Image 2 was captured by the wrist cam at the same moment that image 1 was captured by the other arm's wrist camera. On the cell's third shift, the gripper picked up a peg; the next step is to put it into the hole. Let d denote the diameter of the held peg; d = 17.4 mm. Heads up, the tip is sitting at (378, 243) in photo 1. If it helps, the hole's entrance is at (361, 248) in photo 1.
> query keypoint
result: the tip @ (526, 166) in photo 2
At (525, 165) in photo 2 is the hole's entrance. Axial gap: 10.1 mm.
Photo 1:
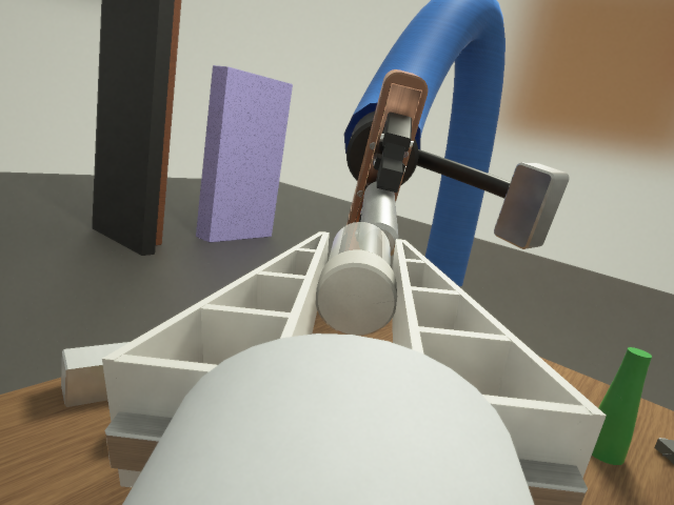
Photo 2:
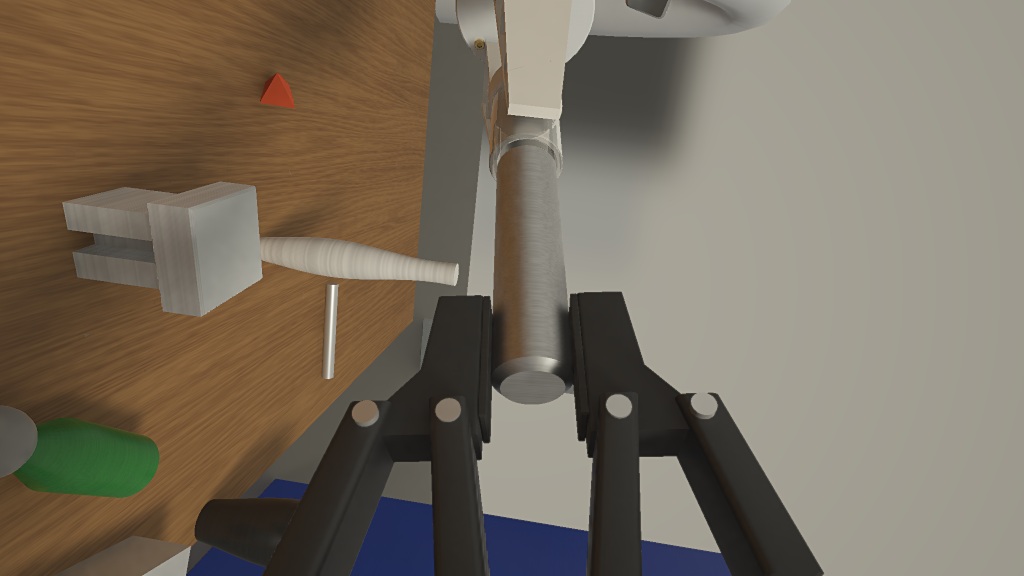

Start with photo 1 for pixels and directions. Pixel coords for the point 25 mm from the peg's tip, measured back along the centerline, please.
(378, 223)

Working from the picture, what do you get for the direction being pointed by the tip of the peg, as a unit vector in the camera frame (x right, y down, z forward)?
[-0.08, 0.38, -0.92]

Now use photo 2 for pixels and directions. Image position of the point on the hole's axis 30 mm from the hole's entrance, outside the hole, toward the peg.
(526, 230)

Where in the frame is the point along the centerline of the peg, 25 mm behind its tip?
(528, 223)

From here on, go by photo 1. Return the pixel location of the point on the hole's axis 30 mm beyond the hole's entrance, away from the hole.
(363, 224)

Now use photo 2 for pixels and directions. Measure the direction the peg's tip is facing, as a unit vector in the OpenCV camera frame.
[-0.01, -0.75, 0.66]

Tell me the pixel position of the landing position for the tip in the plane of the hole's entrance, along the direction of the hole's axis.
(526, 146)

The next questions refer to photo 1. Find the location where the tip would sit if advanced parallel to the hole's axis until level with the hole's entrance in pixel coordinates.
(378, 252)

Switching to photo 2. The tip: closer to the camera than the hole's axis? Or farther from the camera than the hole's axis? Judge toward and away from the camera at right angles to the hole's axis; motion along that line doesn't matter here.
closer

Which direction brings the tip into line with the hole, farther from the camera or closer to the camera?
farther

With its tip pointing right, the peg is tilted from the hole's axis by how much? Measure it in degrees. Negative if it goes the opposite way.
0
